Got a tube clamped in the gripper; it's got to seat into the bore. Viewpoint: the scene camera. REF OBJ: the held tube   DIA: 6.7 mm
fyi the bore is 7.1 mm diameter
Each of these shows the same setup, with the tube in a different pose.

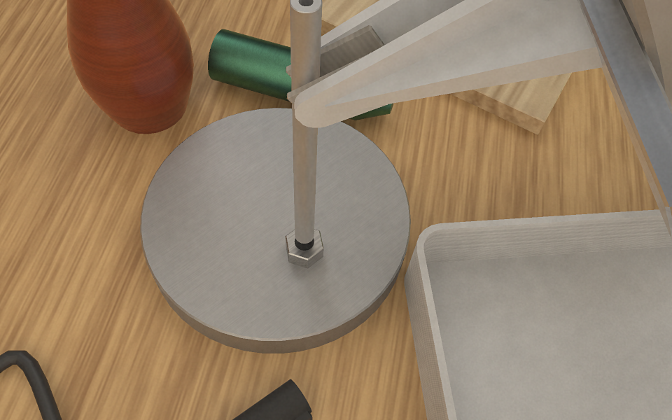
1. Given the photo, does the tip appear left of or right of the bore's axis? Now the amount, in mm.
0.0 mm
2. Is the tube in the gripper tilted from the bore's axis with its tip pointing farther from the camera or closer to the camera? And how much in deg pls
0°
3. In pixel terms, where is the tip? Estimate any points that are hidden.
(304, 235)
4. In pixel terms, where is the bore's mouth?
(304, 241)

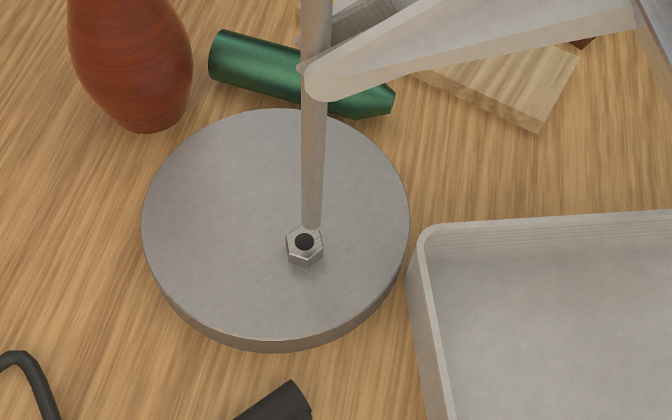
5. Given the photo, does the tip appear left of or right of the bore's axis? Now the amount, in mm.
Right, 2.2 mm
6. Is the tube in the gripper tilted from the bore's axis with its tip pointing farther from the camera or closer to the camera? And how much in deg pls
0°
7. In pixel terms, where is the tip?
(311, 221)
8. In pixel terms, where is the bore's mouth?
(304, 241)

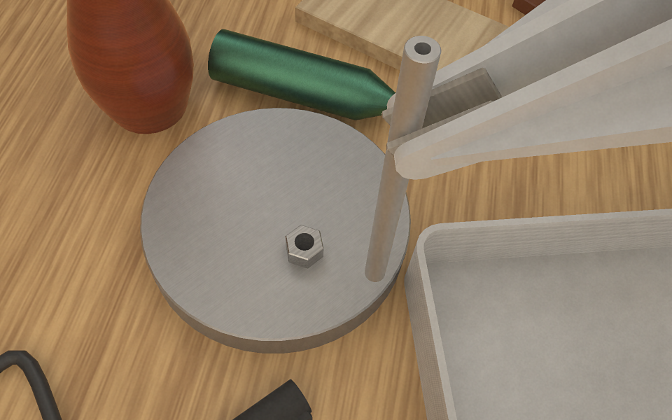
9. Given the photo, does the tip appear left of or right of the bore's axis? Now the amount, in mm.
Right, 25.1 mm
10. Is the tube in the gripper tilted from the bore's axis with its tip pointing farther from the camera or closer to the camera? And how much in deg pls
Farther, 2°
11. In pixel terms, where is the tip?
(374, 272)
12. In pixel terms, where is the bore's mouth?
(304, 241)
